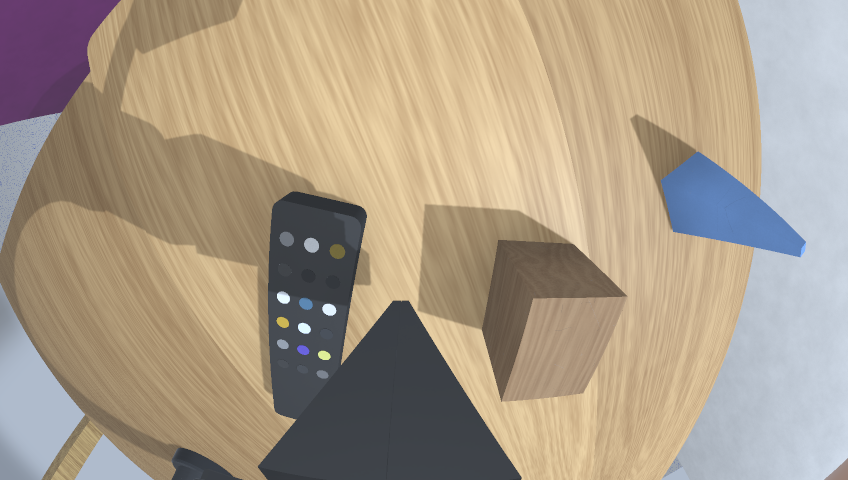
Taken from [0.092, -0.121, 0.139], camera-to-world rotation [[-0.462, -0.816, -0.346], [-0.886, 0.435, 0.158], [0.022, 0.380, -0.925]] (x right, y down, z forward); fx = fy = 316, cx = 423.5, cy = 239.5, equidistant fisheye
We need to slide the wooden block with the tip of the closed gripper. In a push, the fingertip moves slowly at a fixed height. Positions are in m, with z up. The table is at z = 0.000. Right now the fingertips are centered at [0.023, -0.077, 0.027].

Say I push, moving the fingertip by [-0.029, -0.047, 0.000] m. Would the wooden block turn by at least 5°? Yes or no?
No

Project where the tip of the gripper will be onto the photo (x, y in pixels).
[522, 317]

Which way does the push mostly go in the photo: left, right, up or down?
right

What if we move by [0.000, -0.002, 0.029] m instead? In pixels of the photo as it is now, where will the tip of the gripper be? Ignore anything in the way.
[402, 360]
